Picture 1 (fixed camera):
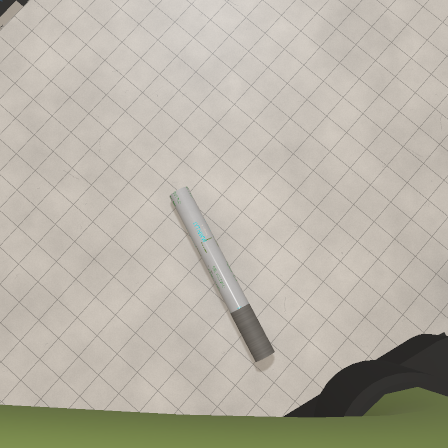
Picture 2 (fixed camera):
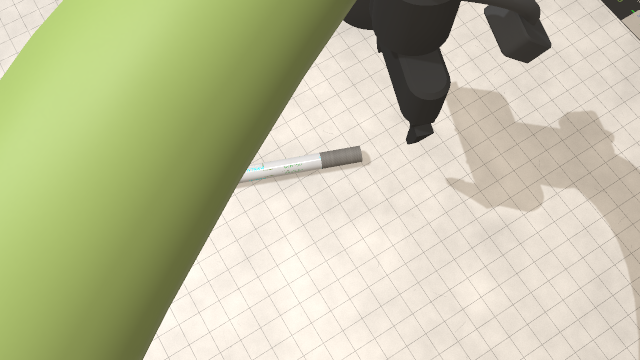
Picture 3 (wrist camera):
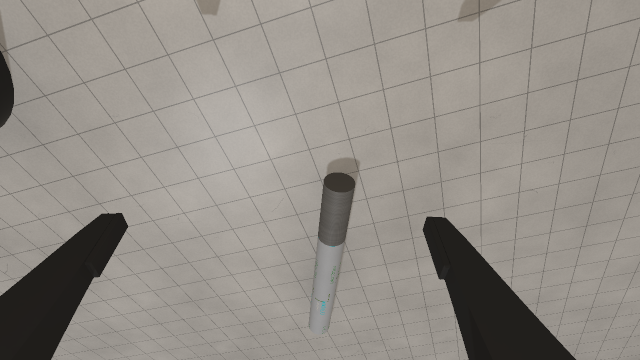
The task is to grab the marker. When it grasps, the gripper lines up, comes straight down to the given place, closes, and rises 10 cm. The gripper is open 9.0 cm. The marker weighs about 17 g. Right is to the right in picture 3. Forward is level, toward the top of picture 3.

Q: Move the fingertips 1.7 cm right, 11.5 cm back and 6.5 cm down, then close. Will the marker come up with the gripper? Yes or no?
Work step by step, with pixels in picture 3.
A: Open fingertips: (256, 272) and (392, 273)
Their height above the table: 0.5 cm
Way in: clear.
The fingers overlap it by 1.1 cm from their tips.
Width at the pads: 1.5 cm
Once gripped, the pads press on it head-on.
Weight: about 17 g
Center of mass: (327, 267), 1.0 cm horizontally from the middle of where it's gripped
The pads can hold that.
Answer: Yes

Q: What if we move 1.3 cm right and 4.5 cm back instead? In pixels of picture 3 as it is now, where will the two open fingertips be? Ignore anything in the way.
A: (201, 301) and (435, 302)

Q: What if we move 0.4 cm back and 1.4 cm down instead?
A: (148, 197) and (412, 201)

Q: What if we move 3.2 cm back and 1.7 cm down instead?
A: (172, 246) and (398, 248)

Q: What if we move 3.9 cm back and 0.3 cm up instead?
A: (160, 302) and (406, 303)

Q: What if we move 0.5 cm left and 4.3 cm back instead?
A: (152, 299) and (389, 300)
